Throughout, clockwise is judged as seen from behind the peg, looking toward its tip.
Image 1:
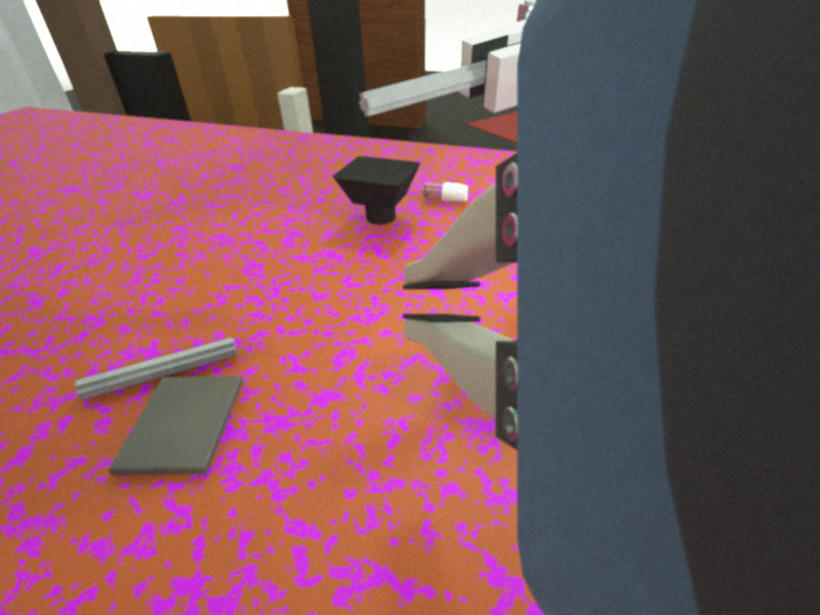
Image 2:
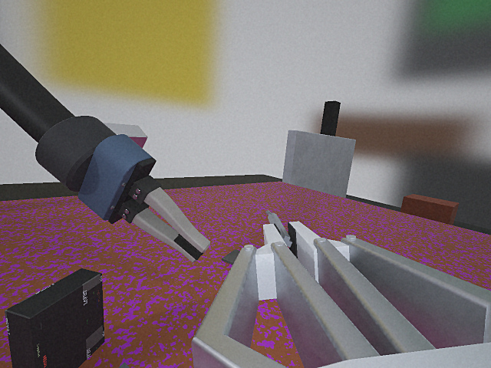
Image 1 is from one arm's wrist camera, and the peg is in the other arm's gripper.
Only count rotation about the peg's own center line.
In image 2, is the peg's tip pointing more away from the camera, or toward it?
Away
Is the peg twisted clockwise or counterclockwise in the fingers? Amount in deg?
Clockwise, 27°
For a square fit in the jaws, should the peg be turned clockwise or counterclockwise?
Counterclockwise
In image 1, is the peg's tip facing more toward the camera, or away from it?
Toward
